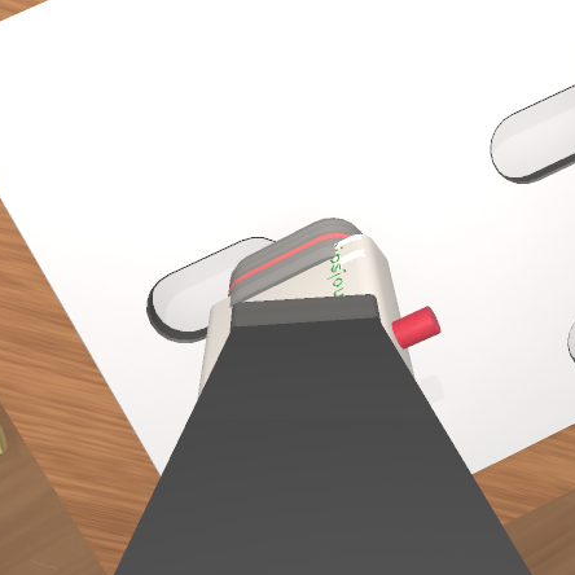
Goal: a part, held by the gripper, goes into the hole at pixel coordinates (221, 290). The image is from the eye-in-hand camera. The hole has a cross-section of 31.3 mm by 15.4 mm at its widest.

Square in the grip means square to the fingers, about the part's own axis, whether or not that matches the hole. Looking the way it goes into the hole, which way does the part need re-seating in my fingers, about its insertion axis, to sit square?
Clockwise
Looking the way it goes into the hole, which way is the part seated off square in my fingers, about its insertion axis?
Counterclockwise
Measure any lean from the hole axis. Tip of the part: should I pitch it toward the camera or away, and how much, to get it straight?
Away, 22°
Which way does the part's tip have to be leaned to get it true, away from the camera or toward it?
Away
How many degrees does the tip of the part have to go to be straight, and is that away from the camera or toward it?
22°, away from the camera
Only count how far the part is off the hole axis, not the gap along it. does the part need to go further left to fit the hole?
yes
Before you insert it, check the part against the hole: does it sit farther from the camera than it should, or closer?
Closer
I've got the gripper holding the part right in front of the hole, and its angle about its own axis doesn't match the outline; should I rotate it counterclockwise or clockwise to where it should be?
Rotate it 8° clockwise.
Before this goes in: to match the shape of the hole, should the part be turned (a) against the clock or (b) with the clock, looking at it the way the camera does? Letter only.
b
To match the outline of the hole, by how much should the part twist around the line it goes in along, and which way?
Clockwise, 8°.
